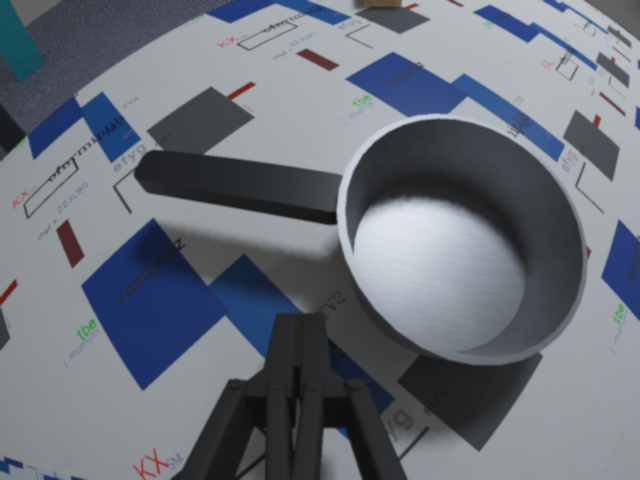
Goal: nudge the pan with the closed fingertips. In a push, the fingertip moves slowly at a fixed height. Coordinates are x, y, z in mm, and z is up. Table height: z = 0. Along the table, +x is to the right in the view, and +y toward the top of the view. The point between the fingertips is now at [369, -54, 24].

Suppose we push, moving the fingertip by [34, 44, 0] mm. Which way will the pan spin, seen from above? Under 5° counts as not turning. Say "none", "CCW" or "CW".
CW

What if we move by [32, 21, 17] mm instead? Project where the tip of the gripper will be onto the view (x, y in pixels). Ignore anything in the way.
[371, 278]

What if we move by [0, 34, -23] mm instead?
[304, 278]

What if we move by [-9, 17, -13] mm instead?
[286, 303]
